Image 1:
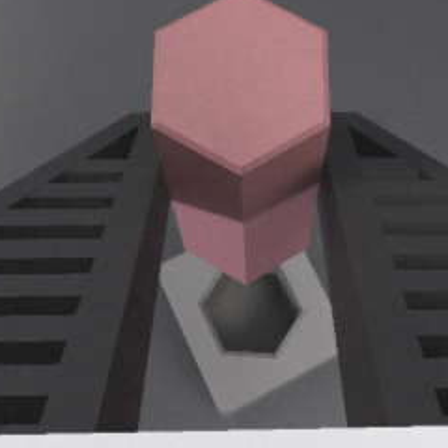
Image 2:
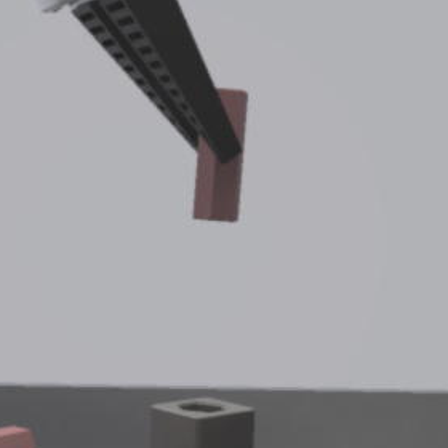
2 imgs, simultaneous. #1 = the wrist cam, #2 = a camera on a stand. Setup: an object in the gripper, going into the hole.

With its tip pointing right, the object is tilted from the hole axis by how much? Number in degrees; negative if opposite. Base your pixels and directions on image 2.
-2
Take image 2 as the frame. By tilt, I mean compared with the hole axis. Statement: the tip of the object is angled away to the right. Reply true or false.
false
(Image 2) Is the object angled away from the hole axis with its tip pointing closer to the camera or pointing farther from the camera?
closer
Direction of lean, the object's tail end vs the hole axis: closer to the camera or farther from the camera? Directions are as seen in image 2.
farther
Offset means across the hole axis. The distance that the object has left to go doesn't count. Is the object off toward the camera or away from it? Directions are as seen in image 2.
away
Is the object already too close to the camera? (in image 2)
No
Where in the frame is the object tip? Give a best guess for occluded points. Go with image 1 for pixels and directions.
[246, 215]
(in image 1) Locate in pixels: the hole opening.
[252, 306]
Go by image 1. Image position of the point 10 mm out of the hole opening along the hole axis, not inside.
[253, 300]
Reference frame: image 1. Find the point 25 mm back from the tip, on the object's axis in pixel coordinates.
[244, 165]
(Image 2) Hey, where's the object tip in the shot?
[215, 220]
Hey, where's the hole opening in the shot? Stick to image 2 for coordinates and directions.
[202, 407]
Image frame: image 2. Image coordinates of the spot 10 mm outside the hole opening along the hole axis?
[203, 384]
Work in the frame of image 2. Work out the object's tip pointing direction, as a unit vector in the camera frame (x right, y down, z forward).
[-0.07, 1.00, 0.05]
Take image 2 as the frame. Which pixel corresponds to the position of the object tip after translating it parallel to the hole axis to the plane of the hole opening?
[208, 406]
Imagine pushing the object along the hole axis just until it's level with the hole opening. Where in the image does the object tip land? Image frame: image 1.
[245, 290]
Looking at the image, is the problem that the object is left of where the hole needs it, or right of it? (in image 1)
It's left of it.
